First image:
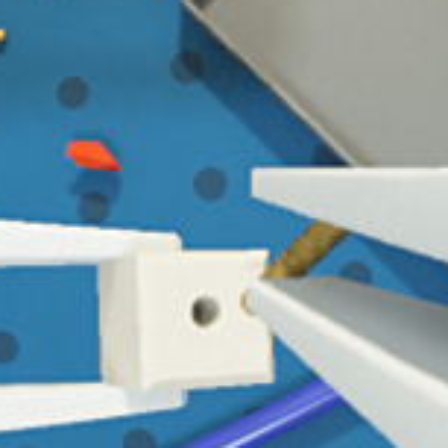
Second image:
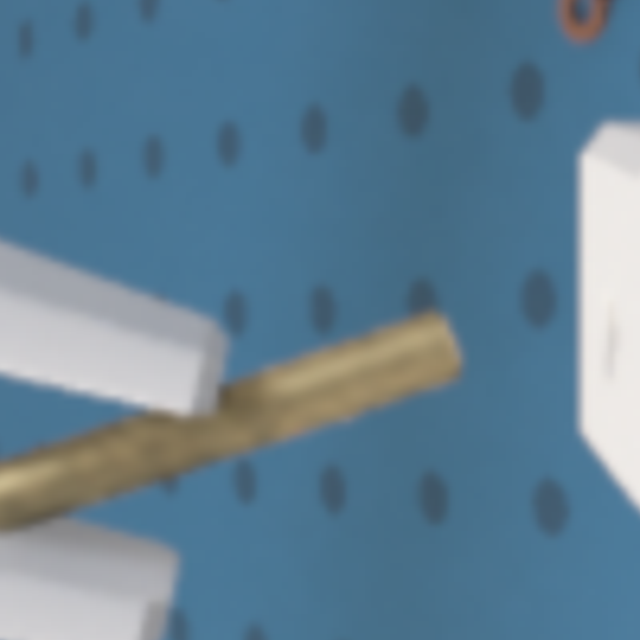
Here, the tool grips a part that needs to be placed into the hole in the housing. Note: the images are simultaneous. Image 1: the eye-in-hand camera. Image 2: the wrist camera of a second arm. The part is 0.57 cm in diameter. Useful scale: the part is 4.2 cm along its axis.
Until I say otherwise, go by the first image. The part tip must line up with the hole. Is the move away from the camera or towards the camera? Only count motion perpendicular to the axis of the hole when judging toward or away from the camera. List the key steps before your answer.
The first image: tip at (252, 303), hole at (207, 312)
The second image: tip at (451, 342), hole at (608, 334)
Let g be the gap along the axis, d the offset away from the first image's camera, and s the offset downward in the first image
s ≈ -1.2 mm
In the first image it looks 8.9 mm out along the axis: 0.39 g + 0.92 d + 0.01 s = 8.9
In the second image it looks 12.4 mm out along the axis: 0.99 g + 0.16 d - 0.02 s = 12.4
Solving: g = 11.7 mm, d = 4.7 mm
So: towards

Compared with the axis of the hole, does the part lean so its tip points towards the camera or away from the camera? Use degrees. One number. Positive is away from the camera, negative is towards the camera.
2
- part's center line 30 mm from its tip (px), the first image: (317, 241)
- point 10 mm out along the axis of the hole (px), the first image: (227, 311)
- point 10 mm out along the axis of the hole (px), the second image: (480, 336)
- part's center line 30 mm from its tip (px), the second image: (94, 466)
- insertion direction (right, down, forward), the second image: [0.98, 0.01, 0.20]
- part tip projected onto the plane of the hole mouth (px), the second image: (598, 341)
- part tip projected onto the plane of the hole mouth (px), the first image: (227, 305)

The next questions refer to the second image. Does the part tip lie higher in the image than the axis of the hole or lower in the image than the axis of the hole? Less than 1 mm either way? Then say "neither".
neither

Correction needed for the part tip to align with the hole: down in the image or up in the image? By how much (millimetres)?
up, 0.5 mm
